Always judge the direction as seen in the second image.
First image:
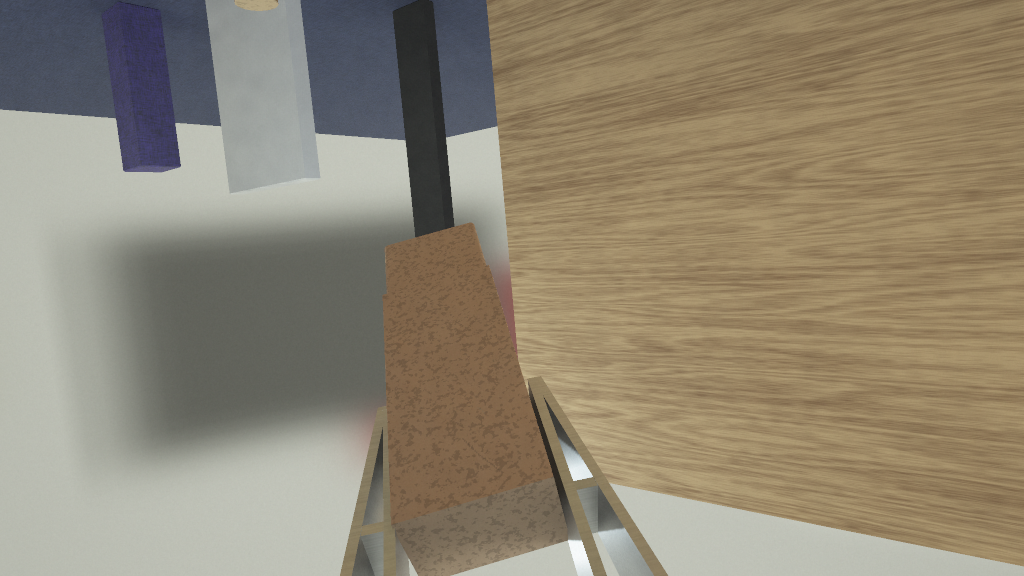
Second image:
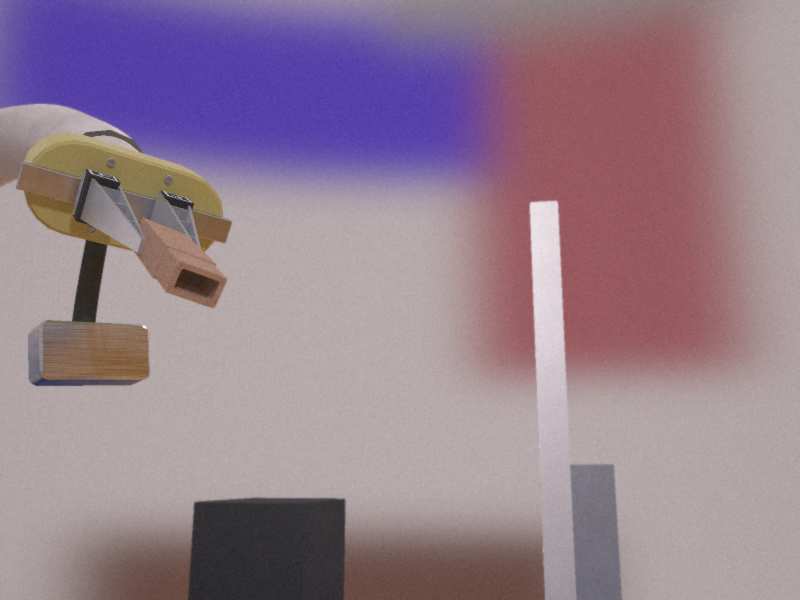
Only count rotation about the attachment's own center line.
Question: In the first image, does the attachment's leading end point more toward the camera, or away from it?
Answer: Away

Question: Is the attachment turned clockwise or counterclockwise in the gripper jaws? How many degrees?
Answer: Clockwise, 7°
